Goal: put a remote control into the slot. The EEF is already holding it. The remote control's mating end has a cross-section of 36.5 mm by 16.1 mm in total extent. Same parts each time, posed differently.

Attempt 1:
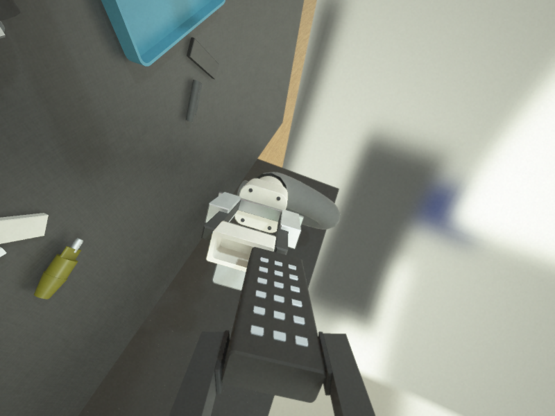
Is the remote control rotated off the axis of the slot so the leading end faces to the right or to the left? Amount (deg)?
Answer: Left, 3°

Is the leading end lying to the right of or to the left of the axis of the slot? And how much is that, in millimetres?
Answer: Right, 25.5 mm

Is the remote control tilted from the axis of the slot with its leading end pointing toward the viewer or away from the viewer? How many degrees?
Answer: 0°

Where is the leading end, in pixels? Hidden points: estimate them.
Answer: (274, 262)

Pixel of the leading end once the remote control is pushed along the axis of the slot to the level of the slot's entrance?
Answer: (275, 261)

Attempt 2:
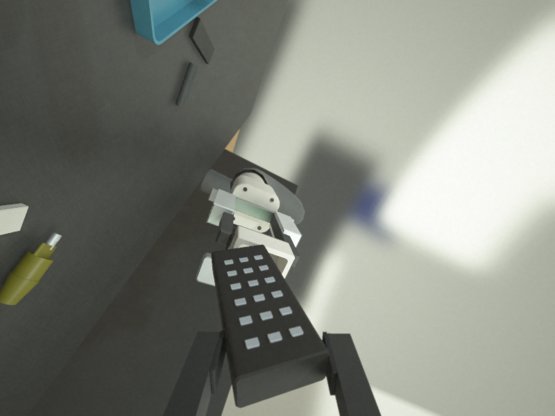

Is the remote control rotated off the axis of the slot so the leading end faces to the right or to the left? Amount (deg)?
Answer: Left, 11°

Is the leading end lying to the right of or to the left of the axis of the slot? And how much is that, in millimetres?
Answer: Left, 14.8 mm

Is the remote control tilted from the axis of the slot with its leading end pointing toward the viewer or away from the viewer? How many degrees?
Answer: Toward, 3°

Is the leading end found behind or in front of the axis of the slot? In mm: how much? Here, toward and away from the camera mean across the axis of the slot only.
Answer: In front, 7.3 mm

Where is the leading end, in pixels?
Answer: (239, 257)

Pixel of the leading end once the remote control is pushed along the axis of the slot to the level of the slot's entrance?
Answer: (239, 254)

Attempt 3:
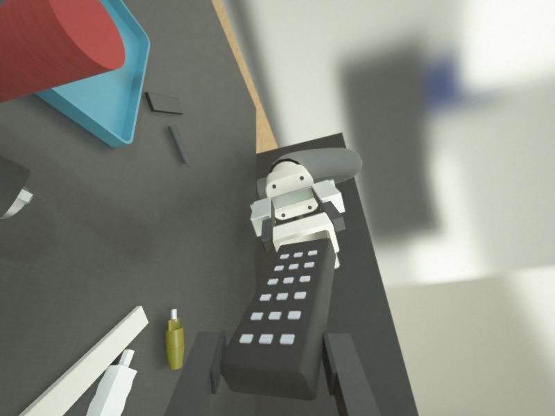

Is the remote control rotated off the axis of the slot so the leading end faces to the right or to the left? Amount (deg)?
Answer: Right, 19°

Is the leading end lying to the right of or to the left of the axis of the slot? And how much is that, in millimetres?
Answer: Left, 0.3 mm

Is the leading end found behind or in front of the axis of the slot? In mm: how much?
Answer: In front, 3.6 mm

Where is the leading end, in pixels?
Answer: (307, 251)

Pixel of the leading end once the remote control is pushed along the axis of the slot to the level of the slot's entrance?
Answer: (304, 241)

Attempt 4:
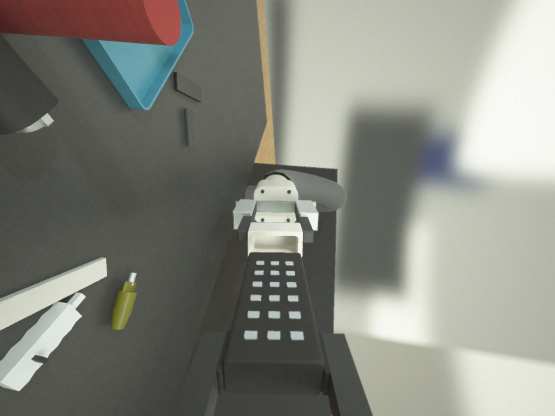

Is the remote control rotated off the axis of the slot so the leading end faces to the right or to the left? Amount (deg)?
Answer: 0°

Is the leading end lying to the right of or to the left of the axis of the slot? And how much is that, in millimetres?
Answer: 0.0 mm

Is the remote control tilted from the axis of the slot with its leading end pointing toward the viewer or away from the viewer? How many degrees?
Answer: 0°

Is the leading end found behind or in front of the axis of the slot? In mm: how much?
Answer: 0.0 mm

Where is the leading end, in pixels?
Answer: (274, 262)

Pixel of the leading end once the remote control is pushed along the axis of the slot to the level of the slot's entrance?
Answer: (275, 245)

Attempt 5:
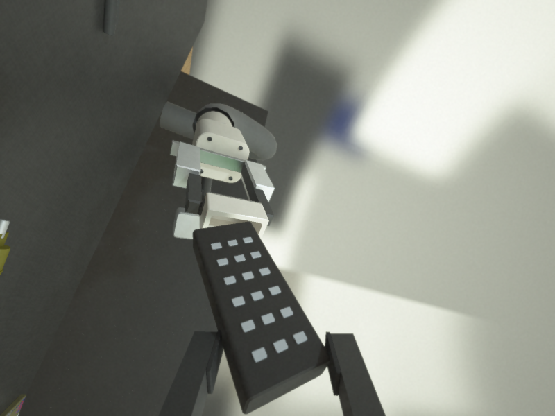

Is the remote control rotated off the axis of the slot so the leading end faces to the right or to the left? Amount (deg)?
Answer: Left, 11°

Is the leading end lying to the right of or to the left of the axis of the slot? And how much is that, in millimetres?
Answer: Left, 8.7 mm

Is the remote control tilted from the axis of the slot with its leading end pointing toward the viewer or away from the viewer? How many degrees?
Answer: Toward, 5°

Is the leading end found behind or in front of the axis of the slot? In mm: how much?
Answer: In front, 11.6 mm

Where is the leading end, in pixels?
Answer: (222, 234)

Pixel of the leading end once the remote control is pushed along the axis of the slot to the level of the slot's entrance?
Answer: (220, 217)

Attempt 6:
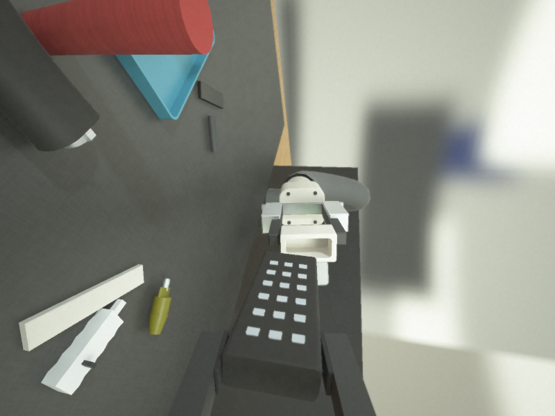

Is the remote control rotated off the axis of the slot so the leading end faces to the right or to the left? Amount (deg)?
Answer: Right, 4°

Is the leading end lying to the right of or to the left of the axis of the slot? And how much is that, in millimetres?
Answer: Left, 14.9 mm

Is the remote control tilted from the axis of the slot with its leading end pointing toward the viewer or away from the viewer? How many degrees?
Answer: Away, 1°

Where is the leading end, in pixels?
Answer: (289, 264)

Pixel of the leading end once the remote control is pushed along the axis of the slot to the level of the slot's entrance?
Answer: (289, 248)

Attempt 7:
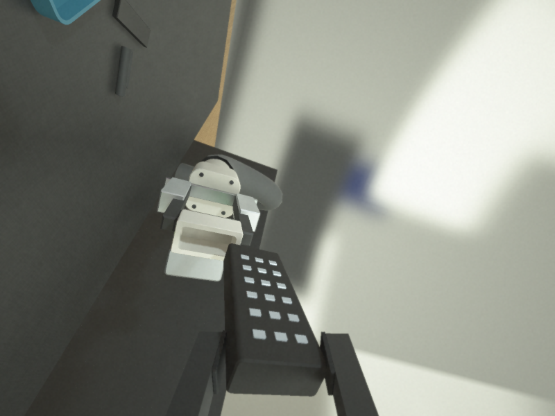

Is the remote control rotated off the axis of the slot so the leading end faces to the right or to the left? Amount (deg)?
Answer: 0°

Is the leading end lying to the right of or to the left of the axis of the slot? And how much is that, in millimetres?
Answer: Right, 29.0 mm

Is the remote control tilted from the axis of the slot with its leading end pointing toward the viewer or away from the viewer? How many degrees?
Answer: 0°

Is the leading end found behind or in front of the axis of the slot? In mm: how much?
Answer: Behind, 10.5 mm

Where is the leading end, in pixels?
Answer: (251, 258)

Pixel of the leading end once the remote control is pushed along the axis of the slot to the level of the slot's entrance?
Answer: (250, 251)

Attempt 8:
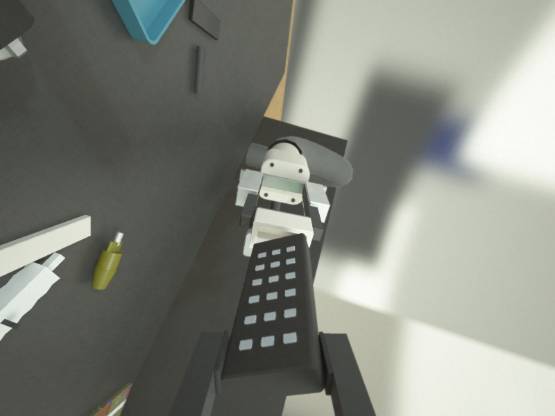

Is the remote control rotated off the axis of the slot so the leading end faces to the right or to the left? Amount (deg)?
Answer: Right, 1°

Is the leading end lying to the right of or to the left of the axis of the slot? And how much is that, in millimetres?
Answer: Right, 0.7 mm

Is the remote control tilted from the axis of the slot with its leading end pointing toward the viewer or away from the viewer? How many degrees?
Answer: 0°

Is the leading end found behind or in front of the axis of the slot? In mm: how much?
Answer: In front, 3.8 mm

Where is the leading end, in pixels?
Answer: (281, 247)

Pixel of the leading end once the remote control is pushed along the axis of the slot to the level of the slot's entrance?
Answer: (281, 236)
